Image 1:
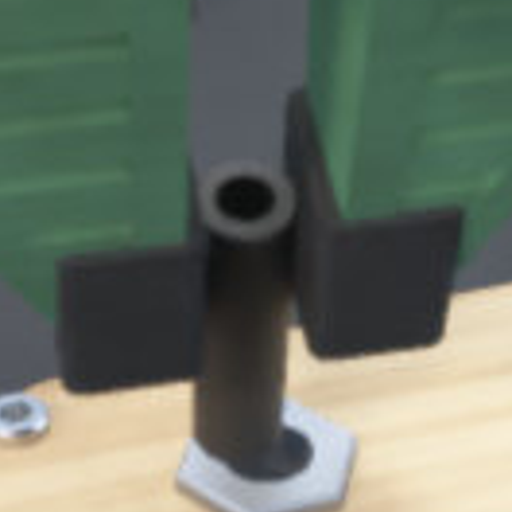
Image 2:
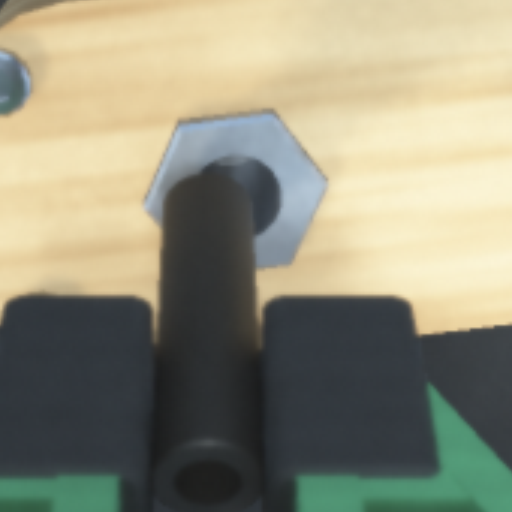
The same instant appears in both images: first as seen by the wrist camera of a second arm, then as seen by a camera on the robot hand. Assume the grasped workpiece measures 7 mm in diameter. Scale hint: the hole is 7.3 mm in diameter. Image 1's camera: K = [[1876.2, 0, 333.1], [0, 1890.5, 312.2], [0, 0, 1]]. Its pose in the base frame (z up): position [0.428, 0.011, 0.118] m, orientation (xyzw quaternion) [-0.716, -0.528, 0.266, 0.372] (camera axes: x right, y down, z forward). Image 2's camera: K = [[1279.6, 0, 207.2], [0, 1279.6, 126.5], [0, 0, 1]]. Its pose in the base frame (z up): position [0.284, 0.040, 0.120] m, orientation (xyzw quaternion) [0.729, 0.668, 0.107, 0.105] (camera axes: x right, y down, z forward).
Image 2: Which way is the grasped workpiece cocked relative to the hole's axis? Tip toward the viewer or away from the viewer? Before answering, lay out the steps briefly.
Tip at [207, 209]
20 mm back along its center line: [207, 402]
If it were straight, that would be at [212, 324]
The difference has a component of 84.3 px away from the viewer
At about 14.26 px/mm, that's 84.3 / 14.26 = 5.9 mm
Its rear end leans asin(5.9 / 20) = 17° that way, so its tip points toward the viewer
Final answer: Toward
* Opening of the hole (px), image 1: [267, 452]
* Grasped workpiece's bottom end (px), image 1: [237, 426]
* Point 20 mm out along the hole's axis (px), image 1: [264, 234]
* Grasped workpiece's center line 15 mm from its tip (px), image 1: [241, 306]
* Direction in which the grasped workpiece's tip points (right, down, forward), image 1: [-0.06, 0.60, 0.79]
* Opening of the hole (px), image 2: [236, 198]
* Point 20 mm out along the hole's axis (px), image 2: [247, 306]
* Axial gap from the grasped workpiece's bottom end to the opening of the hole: 2.8 mm
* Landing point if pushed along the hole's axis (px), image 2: [207, 196]
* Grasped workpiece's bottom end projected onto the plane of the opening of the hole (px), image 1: [237, 454]
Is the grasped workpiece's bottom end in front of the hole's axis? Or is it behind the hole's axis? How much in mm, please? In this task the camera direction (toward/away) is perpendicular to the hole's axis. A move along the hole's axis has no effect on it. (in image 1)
0.2 mm in front
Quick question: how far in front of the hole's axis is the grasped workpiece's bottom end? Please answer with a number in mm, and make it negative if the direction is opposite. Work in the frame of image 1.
0.2
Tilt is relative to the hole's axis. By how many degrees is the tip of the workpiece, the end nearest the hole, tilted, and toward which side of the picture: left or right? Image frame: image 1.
2° to the left
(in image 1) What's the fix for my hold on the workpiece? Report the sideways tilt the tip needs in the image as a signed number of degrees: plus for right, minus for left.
2°
